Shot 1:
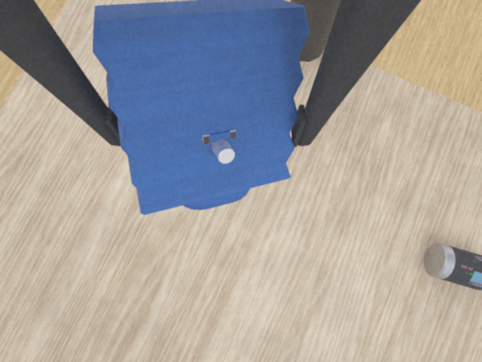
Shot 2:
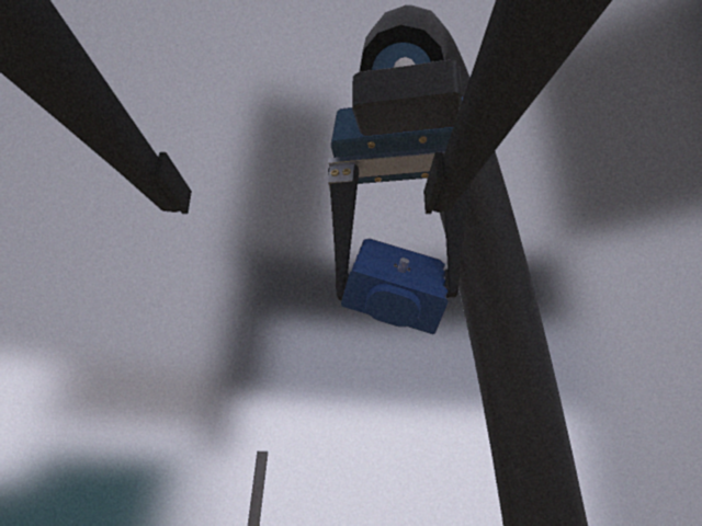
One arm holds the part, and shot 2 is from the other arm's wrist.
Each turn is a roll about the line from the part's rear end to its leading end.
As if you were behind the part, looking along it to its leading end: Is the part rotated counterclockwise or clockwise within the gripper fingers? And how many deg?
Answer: 21° counterclockwise

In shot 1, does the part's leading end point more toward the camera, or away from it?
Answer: Away

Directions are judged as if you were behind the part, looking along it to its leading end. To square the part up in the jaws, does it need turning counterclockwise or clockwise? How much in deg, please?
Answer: 21° clockwise
